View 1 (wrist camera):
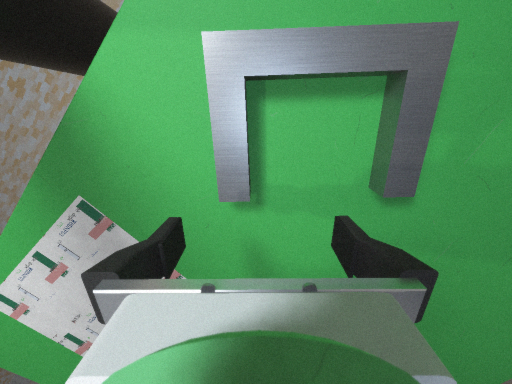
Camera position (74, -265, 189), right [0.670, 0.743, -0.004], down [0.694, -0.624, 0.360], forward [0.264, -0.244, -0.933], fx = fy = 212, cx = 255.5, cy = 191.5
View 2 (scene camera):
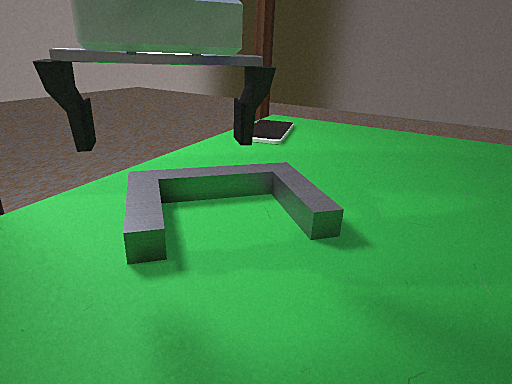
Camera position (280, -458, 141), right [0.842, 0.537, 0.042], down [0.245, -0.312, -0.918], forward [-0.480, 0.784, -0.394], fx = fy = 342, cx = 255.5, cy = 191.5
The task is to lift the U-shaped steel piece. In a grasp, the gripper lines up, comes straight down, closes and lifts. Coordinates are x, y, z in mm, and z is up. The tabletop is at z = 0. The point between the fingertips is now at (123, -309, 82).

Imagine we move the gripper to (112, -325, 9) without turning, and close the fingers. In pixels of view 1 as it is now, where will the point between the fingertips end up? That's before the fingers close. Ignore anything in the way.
(236, 190)

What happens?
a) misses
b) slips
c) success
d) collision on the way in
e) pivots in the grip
e

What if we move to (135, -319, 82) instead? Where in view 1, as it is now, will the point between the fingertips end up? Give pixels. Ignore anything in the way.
(258, 253)

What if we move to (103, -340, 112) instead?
(178, 276)

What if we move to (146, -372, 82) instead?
(212, 306)

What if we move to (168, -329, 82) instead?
(281, 291)
